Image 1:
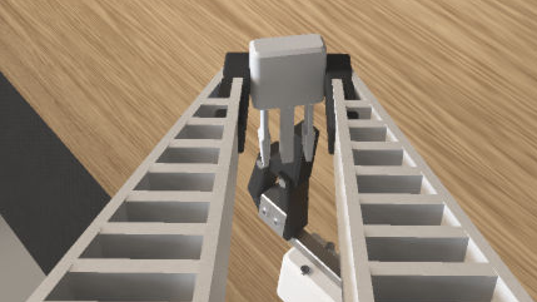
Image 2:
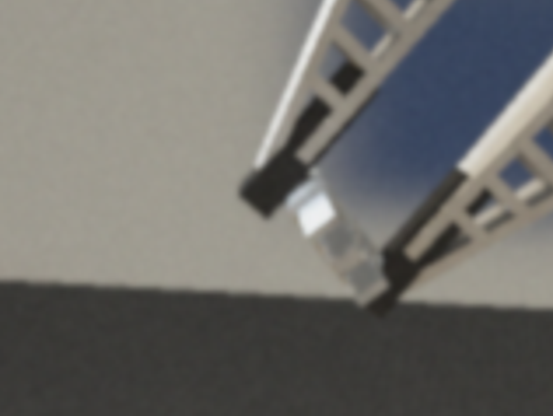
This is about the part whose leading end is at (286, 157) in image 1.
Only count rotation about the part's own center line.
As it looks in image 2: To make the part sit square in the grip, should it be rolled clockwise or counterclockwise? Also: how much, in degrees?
Counterclockwise, 11°
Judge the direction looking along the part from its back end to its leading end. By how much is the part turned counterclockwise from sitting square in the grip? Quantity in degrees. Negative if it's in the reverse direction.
11
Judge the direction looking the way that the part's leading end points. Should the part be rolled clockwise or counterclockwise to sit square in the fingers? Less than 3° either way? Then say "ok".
Clockwise
